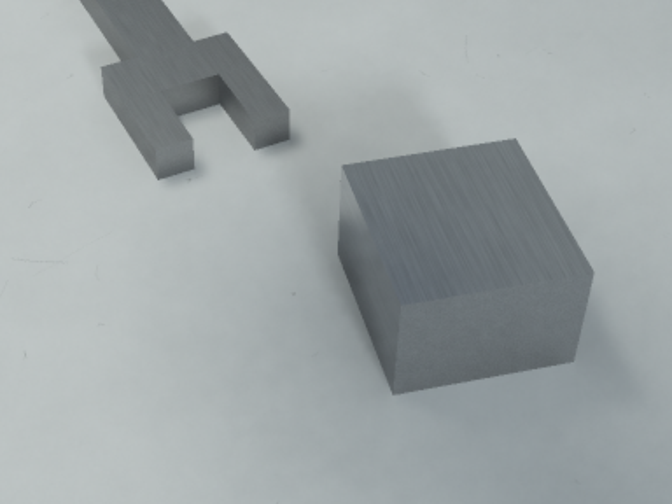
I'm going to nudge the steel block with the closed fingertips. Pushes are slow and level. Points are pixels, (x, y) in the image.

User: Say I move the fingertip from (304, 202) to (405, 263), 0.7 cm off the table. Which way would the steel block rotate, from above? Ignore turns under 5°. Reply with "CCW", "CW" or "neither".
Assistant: CCW
